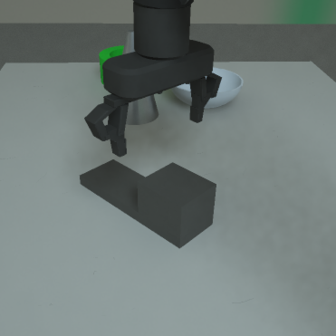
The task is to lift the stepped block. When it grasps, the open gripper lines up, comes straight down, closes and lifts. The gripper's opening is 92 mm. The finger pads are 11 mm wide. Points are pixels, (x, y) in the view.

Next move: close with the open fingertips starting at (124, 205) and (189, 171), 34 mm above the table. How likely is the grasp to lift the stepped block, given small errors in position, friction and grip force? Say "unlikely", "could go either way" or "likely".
likely
